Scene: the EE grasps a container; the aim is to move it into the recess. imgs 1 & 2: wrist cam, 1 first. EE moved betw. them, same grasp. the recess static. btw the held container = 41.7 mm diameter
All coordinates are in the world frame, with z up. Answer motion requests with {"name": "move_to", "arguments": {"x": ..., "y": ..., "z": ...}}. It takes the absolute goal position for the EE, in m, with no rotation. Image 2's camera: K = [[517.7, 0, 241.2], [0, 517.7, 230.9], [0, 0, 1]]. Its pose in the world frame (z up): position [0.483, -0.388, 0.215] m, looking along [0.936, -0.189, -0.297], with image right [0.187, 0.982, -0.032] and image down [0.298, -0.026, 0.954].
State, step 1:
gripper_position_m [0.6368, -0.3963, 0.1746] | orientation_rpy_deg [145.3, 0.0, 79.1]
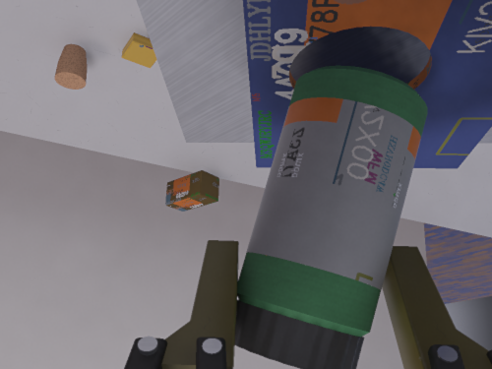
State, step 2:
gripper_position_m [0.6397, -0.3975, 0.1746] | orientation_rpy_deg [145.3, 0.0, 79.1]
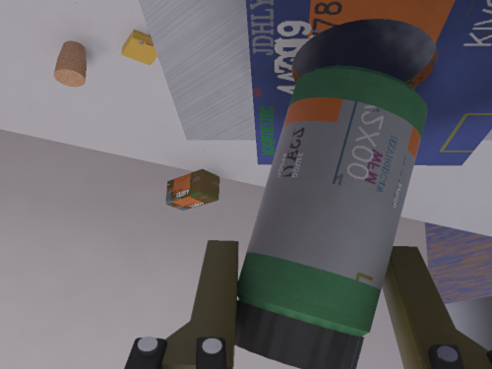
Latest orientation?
[145.3, 0.0, 79.1]

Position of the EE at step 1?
[0.6368, -0.3963, 0.1746]

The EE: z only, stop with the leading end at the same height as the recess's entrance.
{"name": "move_to", "arguments": {"x": 0.6397, "y": -0.3975, "z": 0.1668}}

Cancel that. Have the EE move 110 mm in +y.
{"name": "move_to", "arguments": {"x": 0.6397, "y": -0.2875, "z": 0.1746}}
